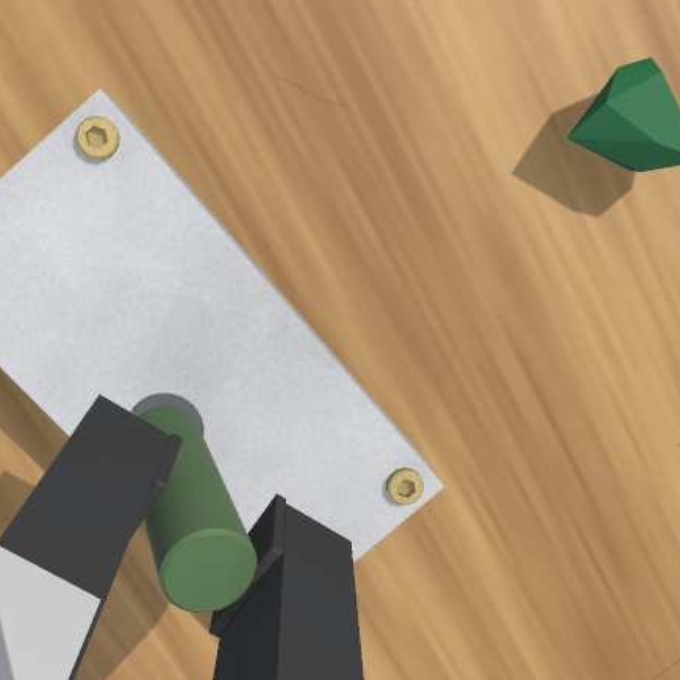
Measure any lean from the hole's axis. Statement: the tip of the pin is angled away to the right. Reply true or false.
false
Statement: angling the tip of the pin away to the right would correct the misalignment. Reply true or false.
true
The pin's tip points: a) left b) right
a
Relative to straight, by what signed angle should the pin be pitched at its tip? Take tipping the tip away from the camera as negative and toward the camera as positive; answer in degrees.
-5.1°
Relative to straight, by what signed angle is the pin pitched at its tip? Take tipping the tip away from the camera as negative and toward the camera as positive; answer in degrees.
+5.1°
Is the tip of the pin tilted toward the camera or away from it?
toward
